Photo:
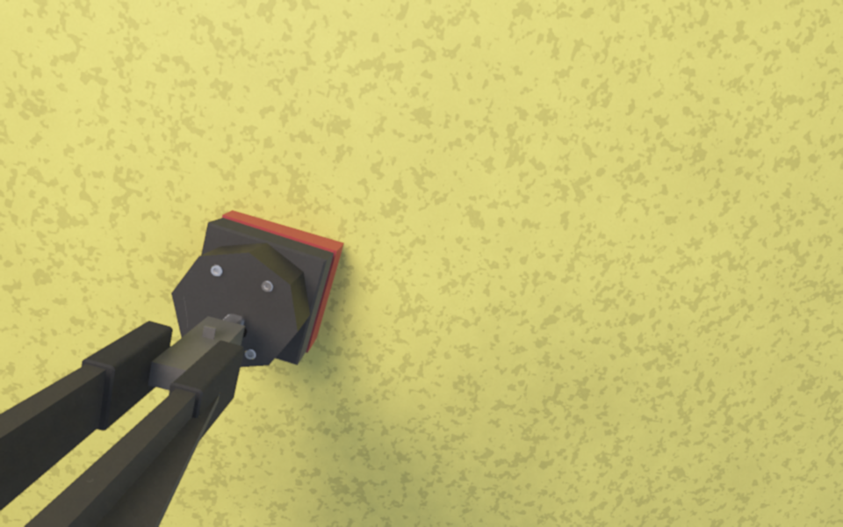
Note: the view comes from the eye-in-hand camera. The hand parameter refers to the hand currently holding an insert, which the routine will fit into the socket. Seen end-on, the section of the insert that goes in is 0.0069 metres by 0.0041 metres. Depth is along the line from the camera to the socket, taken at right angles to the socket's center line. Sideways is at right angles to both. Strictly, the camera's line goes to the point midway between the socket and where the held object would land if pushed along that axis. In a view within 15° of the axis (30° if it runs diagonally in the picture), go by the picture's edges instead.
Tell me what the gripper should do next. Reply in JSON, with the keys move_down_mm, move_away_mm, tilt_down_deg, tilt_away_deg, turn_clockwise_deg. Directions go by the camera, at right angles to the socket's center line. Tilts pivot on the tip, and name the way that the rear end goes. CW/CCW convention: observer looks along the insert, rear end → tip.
{"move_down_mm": 3.8, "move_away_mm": 4.1, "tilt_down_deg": -2, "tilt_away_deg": 1, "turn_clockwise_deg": 2}

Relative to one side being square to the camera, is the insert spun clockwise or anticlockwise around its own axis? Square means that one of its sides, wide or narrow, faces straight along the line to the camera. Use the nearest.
Anticlockwise
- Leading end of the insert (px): (237, 318)
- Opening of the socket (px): (237, 330)
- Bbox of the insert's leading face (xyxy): [231, 314, 243, 322]
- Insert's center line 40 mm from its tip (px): (188, 365)
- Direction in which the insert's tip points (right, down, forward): [-0.02, -0.25, 0.97]

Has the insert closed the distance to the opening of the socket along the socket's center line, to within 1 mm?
Yes
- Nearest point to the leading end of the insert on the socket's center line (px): (237, 331)
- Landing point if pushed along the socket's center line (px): (237, 317)
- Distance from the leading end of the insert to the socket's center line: 5.6 mm
